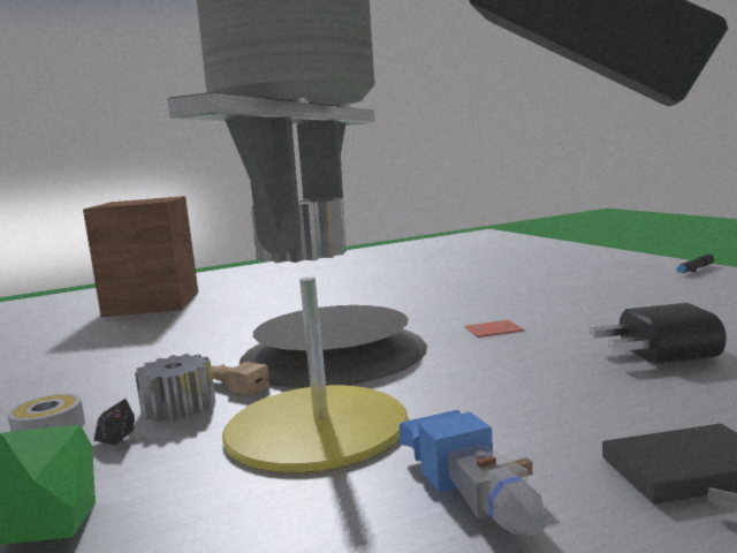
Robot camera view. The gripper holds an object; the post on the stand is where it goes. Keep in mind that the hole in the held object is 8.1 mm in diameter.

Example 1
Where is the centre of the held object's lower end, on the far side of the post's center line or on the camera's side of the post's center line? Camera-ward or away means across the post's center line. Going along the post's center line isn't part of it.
Camera's side

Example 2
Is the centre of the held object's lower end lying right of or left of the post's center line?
Left

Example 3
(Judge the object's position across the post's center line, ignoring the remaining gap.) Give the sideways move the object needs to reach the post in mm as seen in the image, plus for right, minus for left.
+1.3 mm

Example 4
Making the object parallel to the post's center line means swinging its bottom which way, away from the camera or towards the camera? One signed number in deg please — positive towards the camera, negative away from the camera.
-1

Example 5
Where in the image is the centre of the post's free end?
(307, 278)

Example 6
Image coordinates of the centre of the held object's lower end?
(301, 255)

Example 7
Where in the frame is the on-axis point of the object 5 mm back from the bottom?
(300, 242)

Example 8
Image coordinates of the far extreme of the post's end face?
(307, 276)

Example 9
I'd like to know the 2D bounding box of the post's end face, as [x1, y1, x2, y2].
[299, 276, 315, 280]

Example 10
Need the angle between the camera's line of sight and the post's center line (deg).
79

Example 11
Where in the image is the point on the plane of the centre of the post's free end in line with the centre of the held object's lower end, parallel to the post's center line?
(304, 286)
